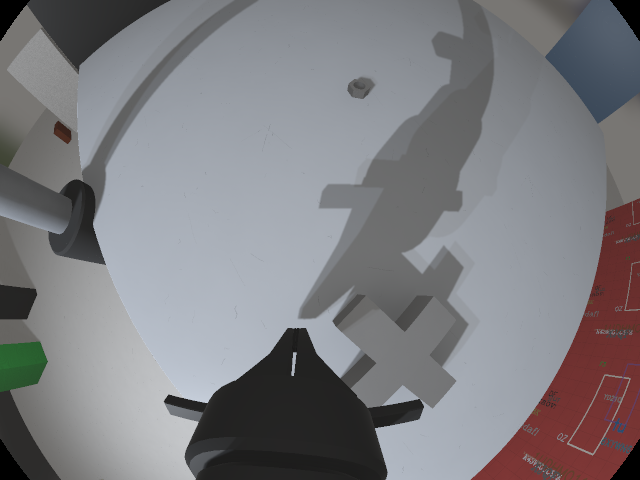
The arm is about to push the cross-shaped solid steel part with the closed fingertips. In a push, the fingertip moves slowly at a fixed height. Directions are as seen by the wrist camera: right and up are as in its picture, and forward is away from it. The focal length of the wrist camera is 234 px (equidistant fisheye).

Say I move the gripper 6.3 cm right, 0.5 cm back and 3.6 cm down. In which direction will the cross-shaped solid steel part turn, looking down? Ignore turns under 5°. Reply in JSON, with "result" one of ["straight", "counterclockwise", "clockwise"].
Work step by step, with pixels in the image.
The push goes from (297, 330) to (383, 374).
In the image, it goes mostly right.
The center of mass is at (397, 354).
The push's line passes below the center of mass.
Pushing right, below the center of mass, turns it counterclockwise.
Answer: {"result": "counterclockwise"}

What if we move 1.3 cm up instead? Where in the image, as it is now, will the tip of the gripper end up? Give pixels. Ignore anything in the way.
(296, 312)
